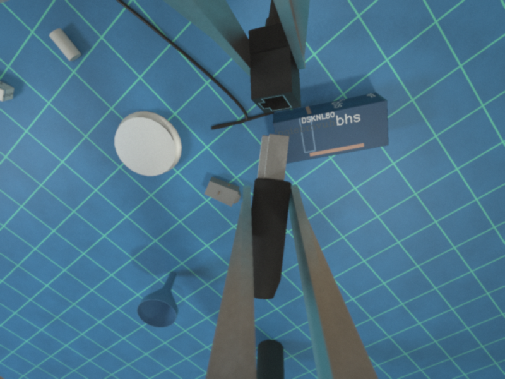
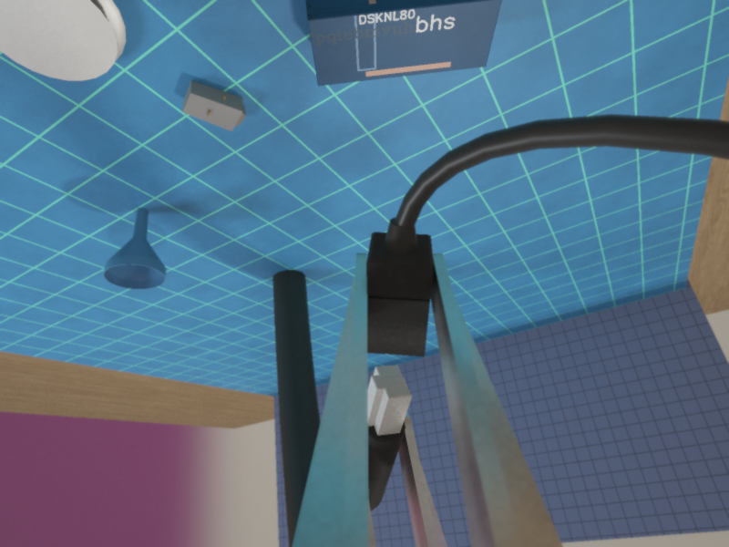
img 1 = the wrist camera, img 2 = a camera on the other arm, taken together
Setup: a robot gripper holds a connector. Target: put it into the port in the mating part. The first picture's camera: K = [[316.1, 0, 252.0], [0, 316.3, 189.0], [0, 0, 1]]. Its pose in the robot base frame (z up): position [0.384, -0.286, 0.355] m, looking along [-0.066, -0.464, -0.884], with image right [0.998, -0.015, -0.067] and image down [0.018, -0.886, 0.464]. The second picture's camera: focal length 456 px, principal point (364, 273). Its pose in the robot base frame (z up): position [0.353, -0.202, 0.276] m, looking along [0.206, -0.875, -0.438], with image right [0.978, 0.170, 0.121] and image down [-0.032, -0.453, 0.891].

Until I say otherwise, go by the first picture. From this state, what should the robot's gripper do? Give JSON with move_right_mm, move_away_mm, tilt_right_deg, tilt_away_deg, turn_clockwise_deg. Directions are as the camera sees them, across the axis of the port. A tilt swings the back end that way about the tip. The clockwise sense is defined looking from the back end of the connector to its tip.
{"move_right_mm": 0.4, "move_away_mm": 2.0, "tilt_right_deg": 9, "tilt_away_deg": -3, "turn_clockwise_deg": -21}
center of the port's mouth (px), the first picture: (277, 103)
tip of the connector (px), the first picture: (277, 138)
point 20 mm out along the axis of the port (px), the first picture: (279, 157)
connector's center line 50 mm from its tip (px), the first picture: (261, 281)
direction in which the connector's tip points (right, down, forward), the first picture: [0.12, -0.99, 0.04]
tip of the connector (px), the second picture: (393, 380)
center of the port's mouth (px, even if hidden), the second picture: (395, 335)
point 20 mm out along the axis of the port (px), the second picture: (392, 392)
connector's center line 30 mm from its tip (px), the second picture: (372, 451)
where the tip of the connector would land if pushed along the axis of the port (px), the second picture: (395, 340)
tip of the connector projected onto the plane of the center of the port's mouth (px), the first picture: (276, 101)
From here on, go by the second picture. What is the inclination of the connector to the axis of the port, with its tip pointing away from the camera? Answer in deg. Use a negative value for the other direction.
-1
